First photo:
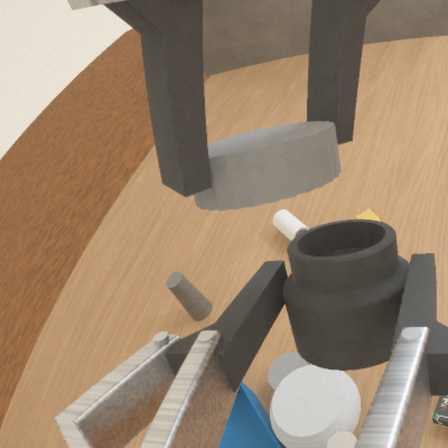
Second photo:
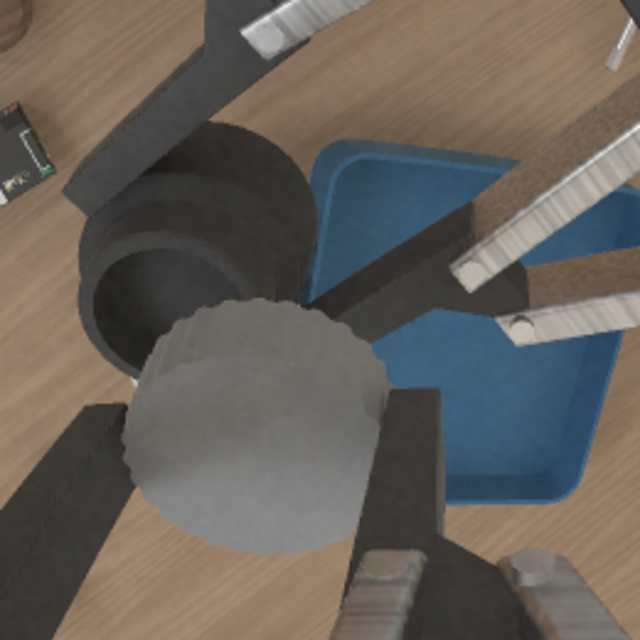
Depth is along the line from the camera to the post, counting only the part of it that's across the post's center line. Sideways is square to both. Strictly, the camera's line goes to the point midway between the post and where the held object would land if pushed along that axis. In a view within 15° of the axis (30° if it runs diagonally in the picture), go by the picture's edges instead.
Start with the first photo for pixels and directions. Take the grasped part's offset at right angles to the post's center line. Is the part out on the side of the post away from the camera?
No
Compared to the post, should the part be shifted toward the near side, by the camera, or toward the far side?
Toward the far side, 12 mm.
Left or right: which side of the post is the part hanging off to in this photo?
left
